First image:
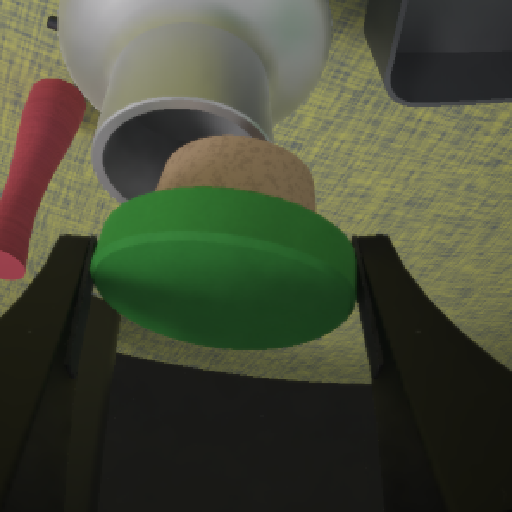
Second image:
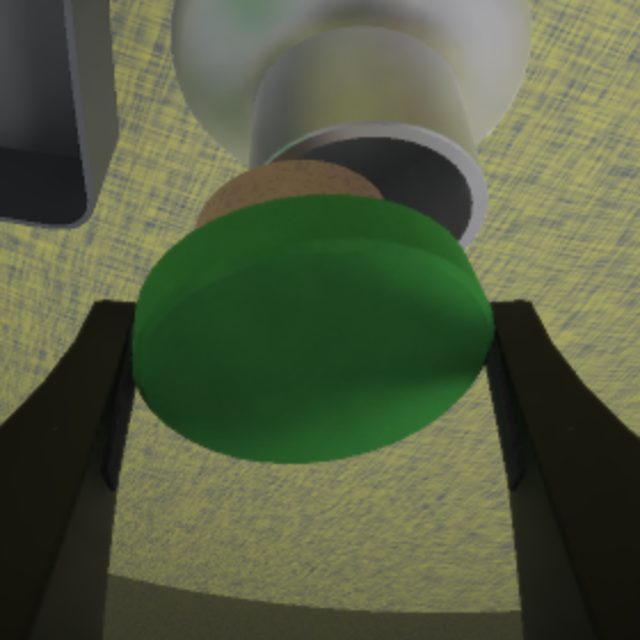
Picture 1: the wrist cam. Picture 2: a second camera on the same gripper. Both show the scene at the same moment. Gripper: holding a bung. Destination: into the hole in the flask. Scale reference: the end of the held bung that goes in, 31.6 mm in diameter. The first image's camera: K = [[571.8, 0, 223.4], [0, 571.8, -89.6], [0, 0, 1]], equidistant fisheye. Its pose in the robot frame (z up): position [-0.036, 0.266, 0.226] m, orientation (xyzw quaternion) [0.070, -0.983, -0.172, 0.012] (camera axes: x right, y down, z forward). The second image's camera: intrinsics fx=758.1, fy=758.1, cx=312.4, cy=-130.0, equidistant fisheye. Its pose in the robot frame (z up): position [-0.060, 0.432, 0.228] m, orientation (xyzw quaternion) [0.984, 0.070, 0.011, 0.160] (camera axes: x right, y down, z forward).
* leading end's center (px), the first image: (238,184)
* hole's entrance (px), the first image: (182,168)
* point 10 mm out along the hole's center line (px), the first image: (179,205)
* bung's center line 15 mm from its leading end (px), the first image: (228,248)
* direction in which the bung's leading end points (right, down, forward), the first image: [0.13, -0.42, 0.90]
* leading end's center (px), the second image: (293,238)
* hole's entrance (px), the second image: (367,217)
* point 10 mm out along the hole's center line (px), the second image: (371,265)
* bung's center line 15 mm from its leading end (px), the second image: (306,308)
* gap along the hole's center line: 0.0044 m
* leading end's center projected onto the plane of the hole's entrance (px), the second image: (294,217)
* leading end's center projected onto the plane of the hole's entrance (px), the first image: (238,169)

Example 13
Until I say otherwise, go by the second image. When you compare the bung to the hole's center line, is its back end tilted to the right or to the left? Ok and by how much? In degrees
right, 7.7°

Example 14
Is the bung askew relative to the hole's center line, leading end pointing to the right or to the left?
left

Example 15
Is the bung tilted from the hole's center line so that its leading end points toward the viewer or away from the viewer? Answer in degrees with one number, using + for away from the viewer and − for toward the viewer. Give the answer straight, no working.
5.0

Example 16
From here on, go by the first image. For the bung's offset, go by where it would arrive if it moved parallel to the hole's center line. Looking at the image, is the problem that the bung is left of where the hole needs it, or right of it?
It's right of it.
